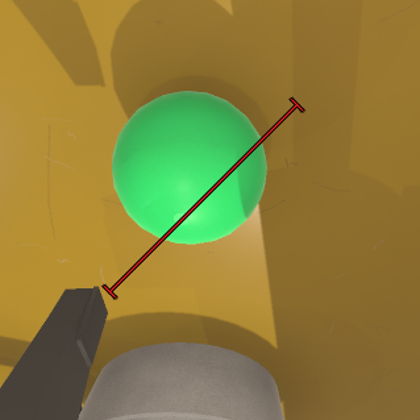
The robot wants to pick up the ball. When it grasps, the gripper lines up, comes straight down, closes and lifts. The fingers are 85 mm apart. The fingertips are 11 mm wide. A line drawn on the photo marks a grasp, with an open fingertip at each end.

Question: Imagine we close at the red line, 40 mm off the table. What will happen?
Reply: It slips out of the fingers as they lift.
